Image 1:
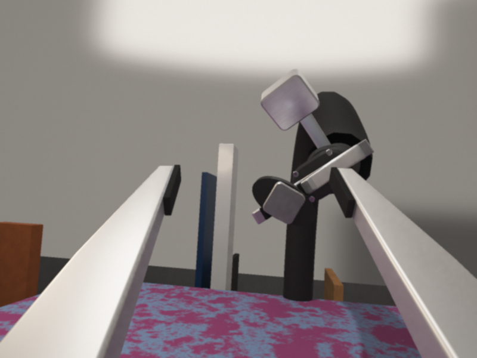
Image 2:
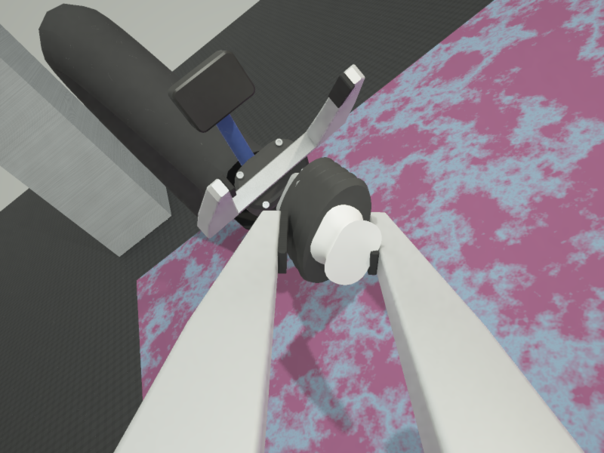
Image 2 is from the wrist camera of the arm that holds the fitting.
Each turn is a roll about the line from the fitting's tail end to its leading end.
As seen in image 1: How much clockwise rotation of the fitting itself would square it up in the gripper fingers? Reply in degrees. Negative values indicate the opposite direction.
25

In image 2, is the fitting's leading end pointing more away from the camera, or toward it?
away
